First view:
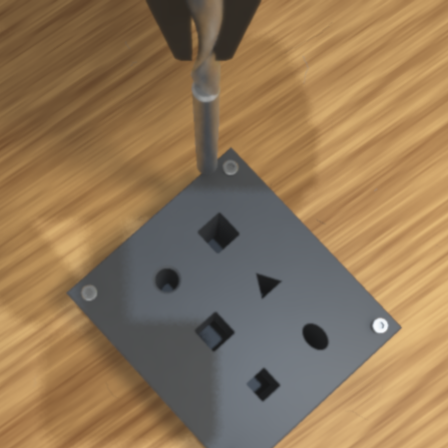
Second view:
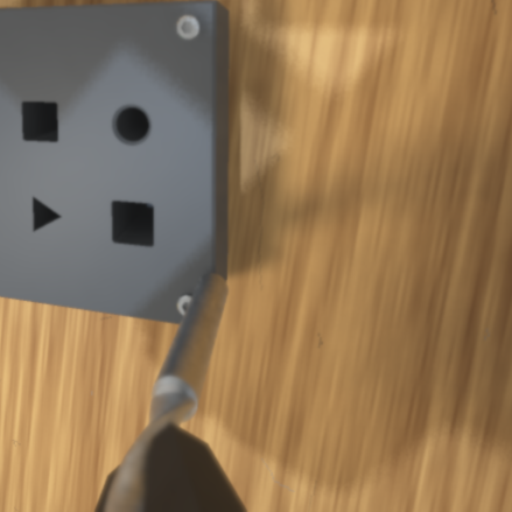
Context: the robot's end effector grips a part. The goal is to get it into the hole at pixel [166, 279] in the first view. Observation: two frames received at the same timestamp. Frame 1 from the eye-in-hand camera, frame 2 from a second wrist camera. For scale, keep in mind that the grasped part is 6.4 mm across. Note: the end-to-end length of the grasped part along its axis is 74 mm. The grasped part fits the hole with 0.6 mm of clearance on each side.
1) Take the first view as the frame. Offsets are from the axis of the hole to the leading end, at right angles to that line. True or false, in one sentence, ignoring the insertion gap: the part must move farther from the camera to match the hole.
False, it must not move farther from the camera.
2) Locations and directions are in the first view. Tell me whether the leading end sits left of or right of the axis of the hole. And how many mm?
right, 16 mm
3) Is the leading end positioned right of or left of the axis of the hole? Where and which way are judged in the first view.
right
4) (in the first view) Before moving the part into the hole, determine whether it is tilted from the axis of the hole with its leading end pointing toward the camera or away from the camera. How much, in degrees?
away, 2°
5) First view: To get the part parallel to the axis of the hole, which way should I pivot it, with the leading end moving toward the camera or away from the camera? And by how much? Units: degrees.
toward, 2°
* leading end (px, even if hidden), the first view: (206, 165)
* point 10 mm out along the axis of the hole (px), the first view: (163, 269)
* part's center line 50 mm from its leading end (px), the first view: (205, 14)
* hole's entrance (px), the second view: (131, 124)
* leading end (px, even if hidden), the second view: (213, 286)
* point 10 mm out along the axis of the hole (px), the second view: (114, 132)
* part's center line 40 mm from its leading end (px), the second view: (158, 444)
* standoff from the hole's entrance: 1 mm
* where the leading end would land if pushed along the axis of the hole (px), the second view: (214, 284)
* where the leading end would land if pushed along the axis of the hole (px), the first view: (206, 167)
